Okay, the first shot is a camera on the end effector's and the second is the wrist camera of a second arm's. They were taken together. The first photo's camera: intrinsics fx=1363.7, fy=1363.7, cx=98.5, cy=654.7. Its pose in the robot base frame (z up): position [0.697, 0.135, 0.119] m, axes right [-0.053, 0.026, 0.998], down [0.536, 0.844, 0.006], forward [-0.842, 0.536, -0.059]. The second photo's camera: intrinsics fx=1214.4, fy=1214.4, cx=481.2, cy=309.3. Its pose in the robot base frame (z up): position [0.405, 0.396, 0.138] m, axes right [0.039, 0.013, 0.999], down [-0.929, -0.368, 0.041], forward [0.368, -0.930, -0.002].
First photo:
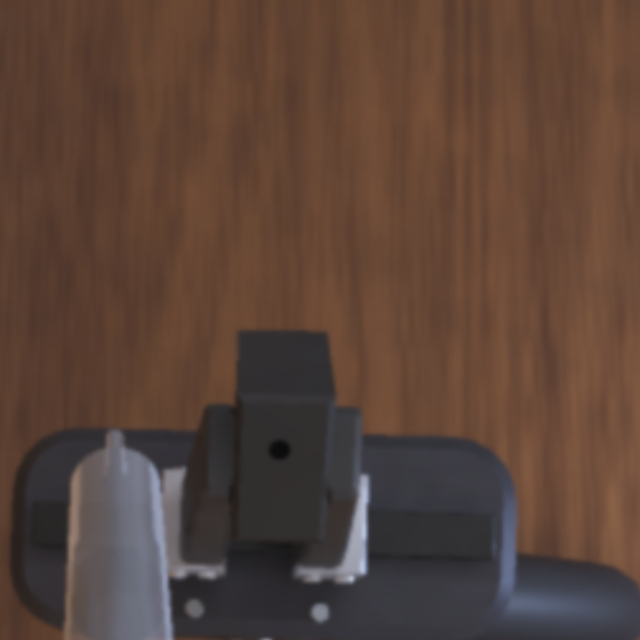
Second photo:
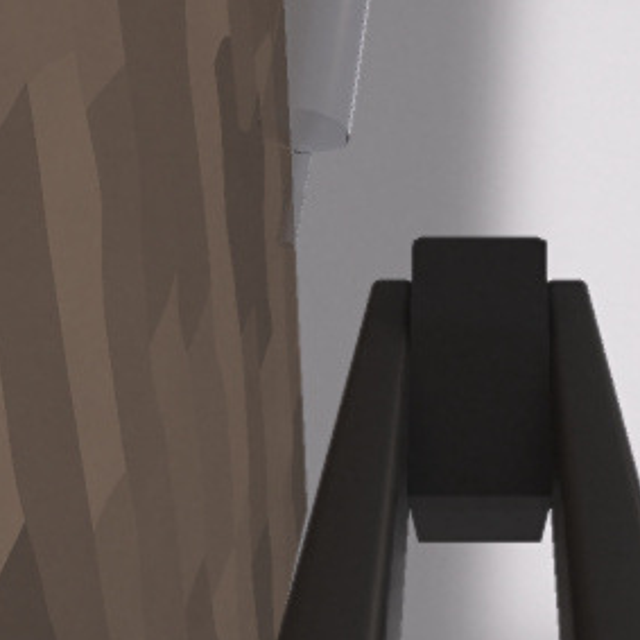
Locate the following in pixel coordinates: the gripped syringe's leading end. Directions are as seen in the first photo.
(114, 437)

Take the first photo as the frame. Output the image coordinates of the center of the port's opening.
(279, 450)

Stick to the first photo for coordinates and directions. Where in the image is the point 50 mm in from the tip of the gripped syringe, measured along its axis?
(117, 585)

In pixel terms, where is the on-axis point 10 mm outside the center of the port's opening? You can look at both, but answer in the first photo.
(280, 473)

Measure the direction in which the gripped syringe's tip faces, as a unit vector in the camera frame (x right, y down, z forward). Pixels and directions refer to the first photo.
[0.00, -0.55, 0.84]

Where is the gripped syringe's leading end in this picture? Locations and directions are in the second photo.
(285, 244)

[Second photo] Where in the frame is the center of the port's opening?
(475, 288)

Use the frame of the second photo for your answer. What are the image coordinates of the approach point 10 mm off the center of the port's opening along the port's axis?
(475, 225)

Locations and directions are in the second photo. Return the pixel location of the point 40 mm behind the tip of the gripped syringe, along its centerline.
(321, 20)

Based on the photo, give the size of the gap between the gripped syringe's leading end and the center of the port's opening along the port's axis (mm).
9.6 mm

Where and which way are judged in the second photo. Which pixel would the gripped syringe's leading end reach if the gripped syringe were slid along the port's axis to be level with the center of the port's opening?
(282, 304)

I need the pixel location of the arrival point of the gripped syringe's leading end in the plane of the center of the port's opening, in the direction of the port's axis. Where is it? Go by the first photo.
(119, 415)

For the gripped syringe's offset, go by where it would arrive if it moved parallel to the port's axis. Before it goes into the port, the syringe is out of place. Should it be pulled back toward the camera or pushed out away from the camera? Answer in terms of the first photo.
Pushed out

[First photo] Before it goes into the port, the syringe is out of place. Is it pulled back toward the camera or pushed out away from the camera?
Pulled back

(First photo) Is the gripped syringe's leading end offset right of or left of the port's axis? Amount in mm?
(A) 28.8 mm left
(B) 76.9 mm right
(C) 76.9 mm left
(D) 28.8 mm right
A

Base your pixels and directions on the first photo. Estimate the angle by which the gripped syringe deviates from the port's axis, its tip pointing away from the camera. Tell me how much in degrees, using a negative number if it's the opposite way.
-1

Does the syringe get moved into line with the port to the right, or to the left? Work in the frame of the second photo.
right

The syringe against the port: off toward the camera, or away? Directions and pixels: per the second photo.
away
